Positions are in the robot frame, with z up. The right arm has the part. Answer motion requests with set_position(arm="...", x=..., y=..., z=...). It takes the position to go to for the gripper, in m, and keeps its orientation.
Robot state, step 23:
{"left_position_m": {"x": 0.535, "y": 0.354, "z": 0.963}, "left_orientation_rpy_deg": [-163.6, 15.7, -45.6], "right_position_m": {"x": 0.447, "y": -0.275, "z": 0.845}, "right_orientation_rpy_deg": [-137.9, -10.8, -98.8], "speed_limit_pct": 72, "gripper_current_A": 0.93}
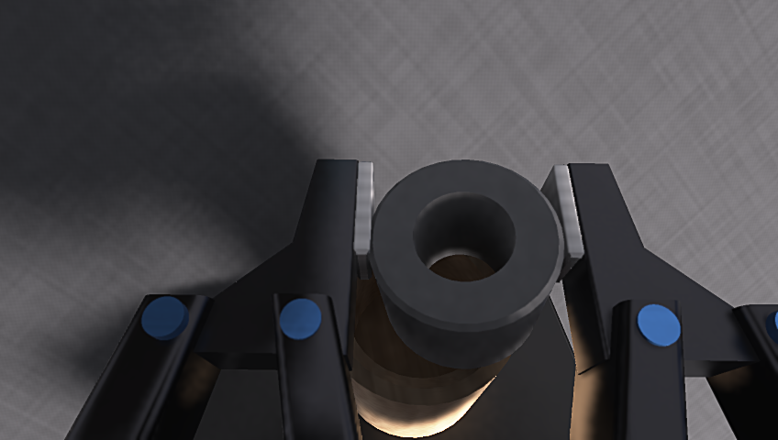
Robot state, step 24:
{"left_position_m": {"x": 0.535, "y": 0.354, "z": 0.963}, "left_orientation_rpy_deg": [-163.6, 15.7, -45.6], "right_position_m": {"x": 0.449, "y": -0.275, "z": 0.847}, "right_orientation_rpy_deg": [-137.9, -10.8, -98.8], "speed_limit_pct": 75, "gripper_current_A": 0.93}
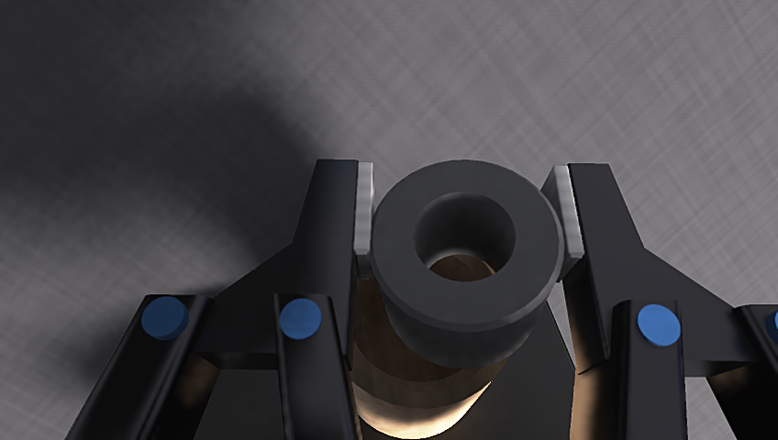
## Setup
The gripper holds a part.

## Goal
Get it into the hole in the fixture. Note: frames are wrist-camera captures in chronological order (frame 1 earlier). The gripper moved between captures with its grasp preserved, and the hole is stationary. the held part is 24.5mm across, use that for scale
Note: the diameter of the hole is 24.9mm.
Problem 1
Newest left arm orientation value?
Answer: [-163.6, 15.7, -45.6]

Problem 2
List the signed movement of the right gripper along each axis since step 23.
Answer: {"x": 0.002, "y": 0.000, "z": 0.002}

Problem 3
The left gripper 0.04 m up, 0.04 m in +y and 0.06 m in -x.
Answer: set_position(arm="left", x=0.475, y=0.394, z=1.003)
